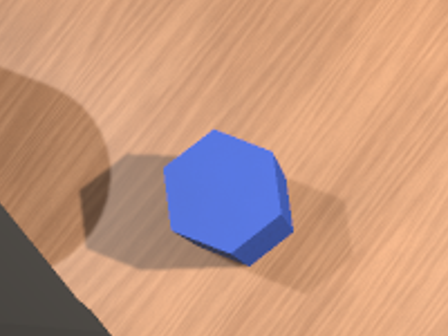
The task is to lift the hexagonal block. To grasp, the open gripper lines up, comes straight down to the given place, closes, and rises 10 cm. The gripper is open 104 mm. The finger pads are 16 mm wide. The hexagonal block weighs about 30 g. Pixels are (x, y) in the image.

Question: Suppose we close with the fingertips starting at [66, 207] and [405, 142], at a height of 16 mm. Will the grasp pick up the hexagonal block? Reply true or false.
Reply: true
